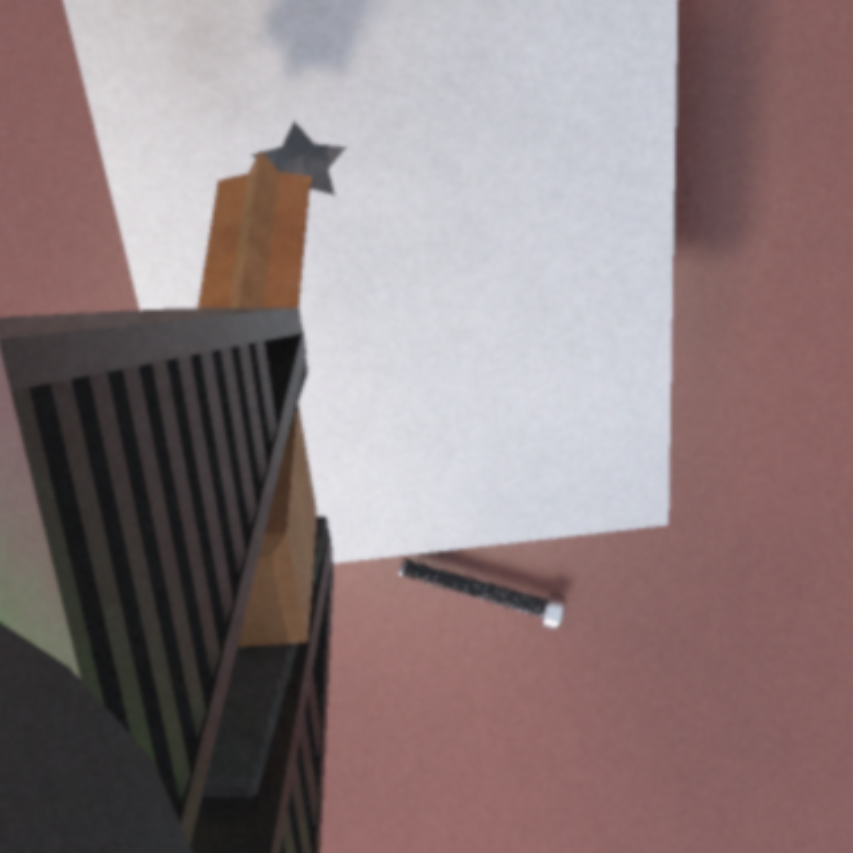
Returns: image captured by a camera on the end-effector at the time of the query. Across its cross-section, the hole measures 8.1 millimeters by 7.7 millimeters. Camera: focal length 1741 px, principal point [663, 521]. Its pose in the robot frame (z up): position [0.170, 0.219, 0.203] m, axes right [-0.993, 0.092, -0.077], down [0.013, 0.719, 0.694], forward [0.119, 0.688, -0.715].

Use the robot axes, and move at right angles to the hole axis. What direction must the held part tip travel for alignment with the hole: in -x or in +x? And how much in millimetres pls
-x, 2.0 mm
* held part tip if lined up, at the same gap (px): [303, 223]

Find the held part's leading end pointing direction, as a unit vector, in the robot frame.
[0.17, -0.02, -0.99]
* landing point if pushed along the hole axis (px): [265, 132]

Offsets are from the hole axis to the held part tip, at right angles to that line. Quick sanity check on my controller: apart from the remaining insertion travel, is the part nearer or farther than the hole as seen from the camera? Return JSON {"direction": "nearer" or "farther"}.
{"direction": "nearer"}

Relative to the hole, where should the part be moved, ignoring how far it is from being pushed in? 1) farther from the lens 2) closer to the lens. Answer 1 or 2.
1
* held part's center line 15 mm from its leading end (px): [252, 305]
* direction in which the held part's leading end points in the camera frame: [-0.09, -0.70, 0.71]
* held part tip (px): [266, 190]
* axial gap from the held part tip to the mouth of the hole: 8.9 mm

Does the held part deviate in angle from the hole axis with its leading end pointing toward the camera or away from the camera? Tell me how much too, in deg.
toward, 1 deg

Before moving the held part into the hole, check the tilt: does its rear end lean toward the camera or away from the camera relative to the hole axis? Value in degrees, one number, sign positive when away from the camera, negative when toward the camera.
1
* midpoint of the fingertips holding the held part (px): [262, 445]
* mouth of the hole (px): [301, 164]
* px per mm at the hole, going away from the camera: 10.1

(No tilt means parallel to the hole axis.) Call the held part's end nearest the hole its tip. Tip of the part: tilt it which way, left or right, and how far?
5° to the left
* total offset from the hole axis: 4.2 mm
